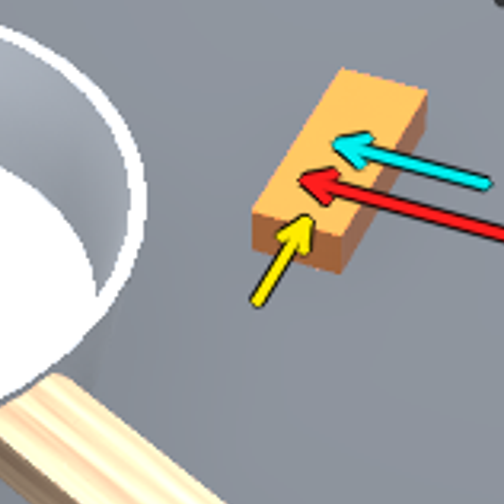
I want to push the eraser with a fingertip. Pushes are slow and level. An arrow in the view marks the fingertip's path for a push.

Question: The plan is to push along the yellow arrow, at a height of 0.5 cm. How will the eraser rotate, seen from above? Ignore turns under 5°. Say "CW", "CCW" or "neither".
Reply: neither
